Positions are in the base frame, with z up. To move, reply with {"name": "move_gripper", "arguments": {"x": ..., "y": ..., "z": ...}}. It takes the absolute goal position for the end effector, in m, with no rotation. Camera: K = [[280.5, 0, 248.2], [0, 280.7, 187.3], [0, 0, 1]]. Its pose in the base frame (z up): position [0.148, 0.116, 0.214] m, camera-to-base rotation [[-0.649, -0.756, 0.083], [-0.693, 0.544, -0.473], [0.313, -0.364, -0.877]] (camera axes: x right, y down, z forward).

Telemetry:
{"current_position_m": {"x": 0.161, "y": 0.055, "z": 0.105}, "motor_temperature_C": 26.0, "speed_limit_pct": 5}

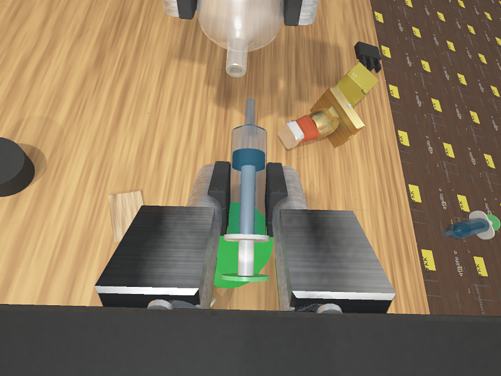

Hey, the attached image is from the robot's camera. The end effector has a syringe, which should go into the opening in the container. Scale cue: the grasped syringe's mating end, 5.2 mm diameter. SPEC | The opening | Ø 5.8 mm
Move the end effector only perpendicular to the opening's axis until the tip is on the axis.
{"name": "move_gripper", "arguments": {"x": 0.166, "y": 0.061, "z": 0.105}}
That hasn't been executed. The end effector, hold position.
{"name": "move_gripper", "arguments": {"x": 0.161, "y": 0.055, "z": 0.105}}
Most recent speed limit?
5%
